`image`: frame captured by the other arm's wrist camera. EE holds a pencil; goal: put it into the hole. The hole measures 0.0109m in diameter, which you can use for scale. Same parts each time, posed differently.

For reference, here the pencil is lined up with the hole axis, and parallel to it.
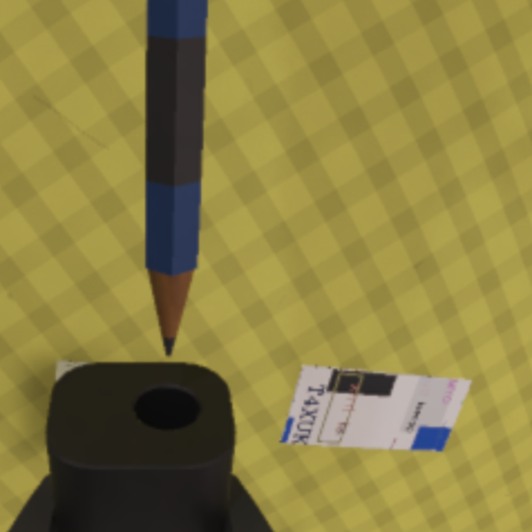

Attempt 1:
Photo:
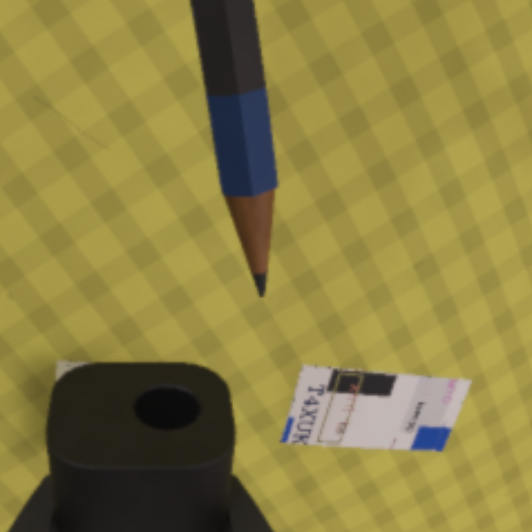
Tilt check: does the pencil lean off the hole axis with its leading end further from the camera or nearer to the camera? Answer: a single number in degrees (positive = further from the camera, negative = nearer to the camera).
-2
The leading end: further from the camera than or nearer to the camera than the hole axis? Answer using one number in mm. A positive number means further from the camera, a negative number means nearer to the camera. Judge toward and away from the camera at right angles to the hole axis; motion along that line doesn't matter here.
-2
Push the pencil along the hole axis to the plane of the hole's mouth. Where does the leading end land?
(247, 420)
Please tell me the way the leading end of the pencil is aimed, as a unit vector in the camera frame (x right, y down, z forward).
[0.18, 0.85, 0.49]

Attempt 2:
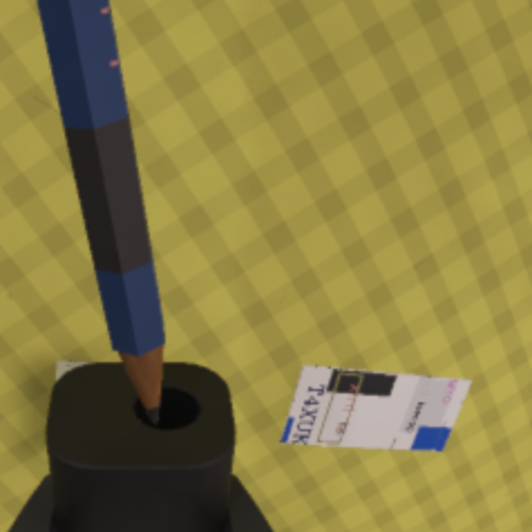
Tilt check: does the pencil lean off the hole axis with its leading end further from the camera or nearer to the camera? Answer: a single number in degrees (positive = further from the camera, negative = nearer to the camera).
3
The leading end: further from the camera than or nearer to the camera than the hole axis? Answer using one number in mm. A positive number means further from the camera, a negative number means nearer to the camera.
-7
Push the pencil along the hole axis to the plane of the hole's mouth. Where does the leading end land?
(155, 435)
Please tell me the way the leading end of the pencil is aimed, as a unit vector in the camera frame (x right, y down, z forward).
[0.15, 0.80, 0.58]

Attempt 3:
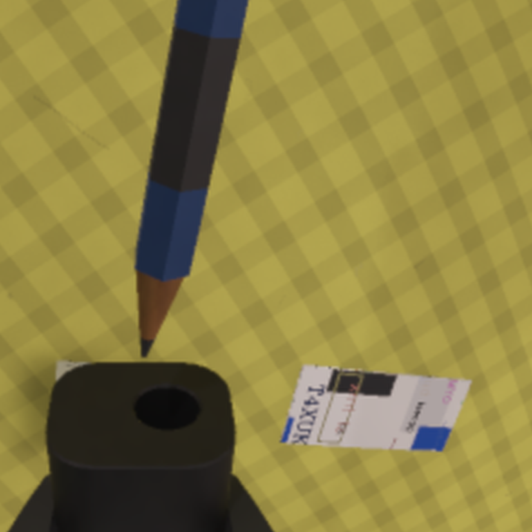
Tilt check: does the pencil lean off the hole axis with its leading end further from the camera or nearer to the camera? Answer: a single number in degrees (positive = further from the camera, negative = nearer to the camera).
4
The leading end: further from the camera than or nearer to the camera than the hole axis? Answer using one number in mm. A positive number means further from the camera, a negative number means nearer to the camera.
-4
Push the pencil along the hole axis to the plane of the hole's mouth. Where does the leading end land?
(143, 422)
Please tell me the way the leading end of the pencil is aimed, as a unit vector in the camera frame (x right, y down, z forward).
[-0.14, 0.78, 0.61]

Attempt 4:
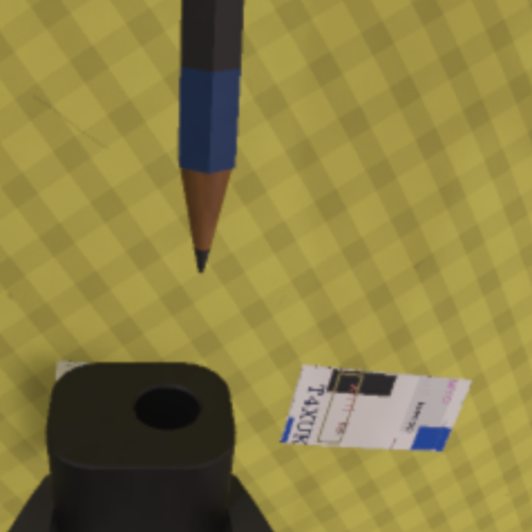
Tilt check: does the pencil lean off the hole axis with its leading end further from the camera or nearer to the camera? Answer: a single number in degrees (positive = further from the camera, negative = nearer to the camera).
0
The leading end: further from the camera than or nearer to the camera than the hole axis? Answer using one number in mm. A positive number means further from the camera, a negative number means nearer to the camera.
0
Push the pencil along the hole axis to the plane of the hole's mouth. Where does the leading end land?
(193, 409)
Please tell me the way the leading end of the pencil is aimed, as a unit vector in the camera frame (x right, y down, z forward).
[0.00, 0.84, 0.54]

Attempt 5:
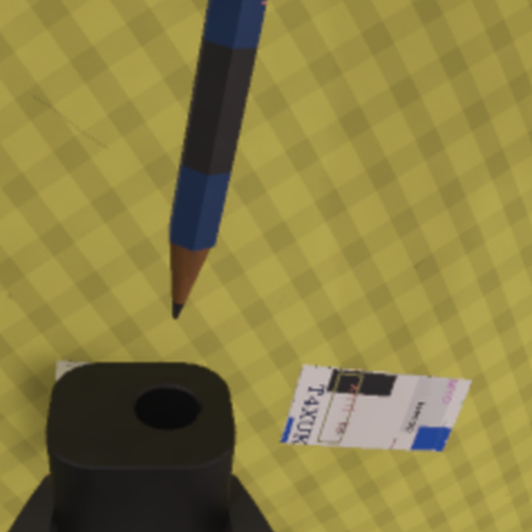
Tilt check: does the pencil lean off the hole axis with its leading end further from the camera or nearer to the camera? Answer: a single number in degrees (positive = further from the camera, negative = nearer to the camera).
5
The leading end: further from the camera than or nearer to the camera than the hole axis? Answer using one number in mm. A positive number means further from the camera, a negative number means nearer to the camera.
14
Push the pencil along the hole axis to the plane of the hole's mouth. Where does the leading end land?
(173, 357)
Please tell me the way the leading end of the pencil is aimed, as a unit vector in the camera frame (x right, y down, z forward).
[-0.13, 0.78, 0.61]

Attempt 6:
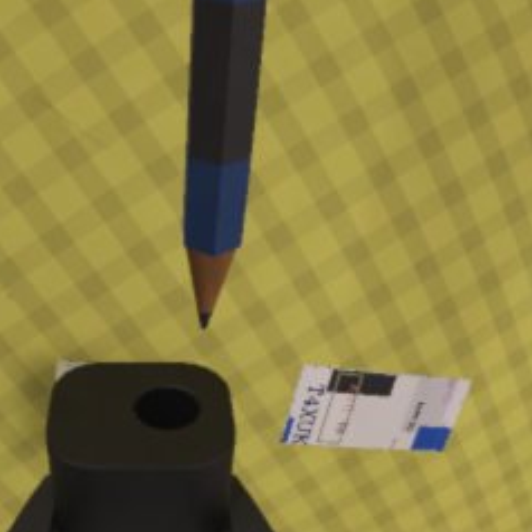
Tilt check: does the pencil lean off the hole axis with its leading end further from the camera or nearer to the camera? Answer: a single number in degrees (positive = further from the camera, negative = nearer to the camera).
11
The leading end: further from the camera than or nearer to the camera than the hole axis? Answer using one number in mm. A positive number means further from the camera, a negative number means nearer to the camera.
-4
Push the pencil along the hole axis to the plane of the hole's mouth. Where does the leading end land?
(197, 422)
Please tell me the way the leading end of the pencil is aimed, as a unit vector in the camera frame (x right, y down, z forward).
[0.00, 0.72, 0.69]

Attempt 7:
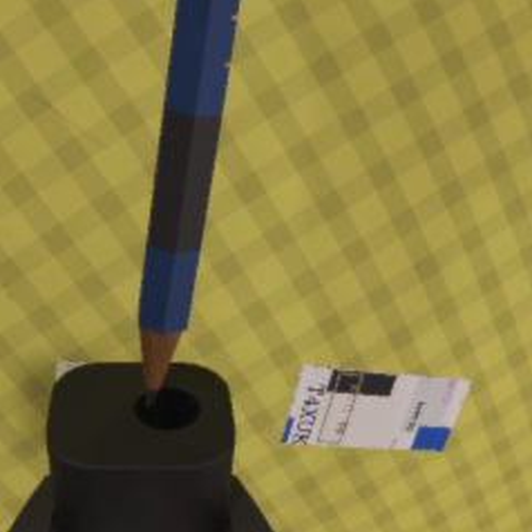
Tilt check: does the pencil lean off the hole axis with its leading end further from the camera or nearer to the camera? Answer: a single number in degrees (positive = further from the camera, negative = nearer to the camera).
-1
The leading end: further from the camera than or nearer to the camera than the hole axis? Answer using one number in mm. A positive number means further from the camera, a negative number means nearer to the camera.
-1
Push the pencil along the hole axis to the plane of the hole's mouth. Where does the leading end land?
(149, 409)
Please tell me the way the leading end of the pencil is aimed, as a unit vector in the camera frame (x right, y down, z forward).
[-0.11, 0.84, 0.54]
